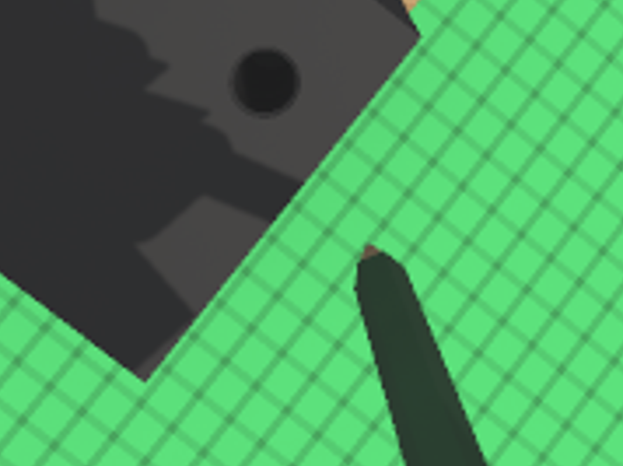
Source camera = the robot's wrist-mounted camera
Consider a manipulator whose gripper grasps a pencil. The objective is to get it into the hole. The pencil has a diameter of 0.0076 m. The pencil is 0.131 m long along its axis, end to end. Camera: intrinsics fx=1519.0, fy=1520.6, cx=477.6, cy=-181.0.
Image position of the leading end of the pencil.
[367, 245]

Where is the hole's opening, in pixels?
[264, 82]

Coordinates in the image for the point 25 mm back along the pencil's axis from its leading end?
[385, 295]

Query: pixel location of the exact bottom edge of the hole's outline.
[264, 113]

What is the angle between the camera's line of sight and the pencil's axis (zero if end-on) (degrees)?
16.2

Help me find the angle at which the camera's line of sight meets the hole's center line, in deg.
9.7

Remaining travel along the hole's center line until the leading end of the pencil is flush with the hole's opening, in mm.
Hard to tell from nearly end-on: about 0 to 25 mm. A look from the side would help.

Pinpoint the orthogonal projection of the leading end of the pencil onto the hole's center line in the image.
[263, 88]

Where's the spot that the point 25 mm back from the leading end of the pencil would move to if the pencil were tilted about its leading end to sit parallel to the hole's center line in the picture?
[374, 296]

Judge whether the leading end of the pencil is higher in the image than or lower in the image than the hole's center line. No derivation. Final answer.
Lower

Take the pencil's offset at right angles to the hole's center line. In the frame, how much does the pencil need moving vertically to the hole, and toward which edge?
23.7 mm, toward the top edge

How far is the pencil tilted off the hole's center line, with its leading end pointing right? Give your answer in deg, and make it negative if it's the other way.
-3.3

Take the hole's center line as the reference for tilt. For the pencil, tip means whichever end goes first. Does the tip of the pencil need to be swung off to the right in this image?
Yes.

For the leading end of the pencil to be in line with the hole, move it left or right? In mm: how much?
15.5 mm left

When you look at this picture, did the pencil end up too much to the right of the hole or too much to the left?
right
